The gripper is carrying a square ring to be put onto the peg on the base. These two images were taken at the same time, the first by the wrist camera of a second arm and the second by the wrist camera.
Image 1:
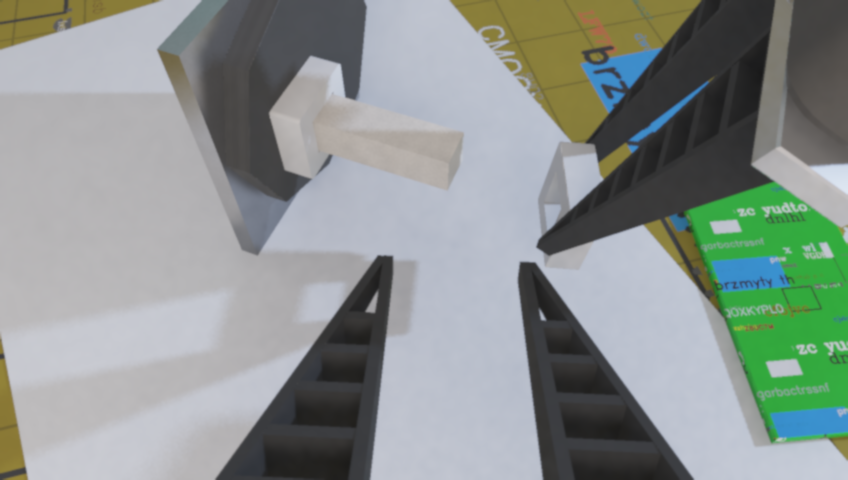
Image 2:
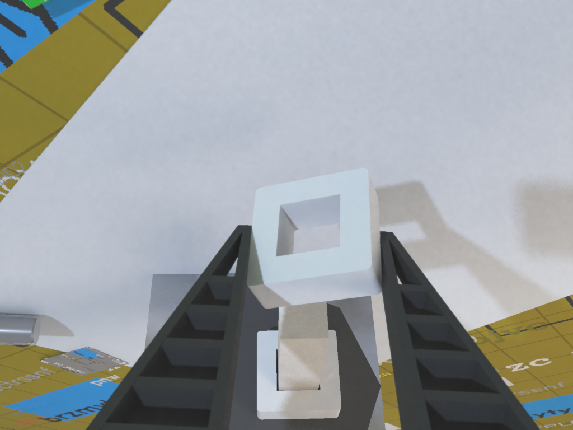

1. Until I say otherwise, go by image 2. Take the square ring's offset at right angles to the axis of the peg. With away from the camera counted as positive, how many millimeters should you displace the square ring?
-3.4 mm
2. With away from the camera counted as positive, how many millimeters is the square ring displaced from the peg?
3.4 mm
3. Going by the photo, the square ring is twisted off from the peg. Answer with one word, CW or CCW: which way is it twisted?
CW
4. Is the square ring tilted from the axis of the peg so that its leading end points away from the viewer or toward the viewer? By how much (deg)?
toward, 3 degrees
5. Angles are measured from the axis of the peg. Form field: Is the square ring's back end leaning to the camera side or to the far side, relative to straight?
The back end leans 3° to the far side.
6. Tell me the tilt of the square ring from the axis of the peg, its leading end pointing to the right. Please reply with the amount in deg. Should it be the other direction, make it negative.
21
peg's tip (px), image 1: [455, 161]
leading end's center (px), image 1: [552, 205]
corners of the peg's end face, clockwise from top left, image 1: [464, 132], [462, 160], [447, 190], [448, 163]
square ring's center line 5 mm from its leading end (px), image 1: [566, 206]
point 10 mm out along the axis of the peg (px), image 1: [482, 169]
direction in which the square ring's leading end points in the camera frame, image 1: [-0.99, -0.08, -0.07]
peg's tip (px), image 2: [303, 315]
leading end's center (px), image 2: [322, 250]
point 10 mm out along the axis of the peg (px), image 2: [304, 302]
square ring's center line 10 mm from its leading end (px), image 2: [310, 229]
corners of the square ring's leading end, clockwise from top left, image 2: [271, 213], [378, 194], [383, 294], [262, 309]
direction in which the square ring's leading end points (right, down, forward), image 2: [0.34, 0.60, 0.73]
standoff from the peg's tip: 3.71 cm
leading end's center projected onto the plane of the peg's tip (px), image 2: [314, 307]
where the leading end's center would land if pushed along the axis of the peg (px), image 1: [451, 174]
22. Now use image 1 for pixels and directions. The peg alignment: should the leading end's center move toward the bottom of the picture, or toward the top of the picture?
up
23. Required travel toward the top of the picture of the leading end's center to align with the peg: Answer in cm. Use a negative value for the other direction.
0.46
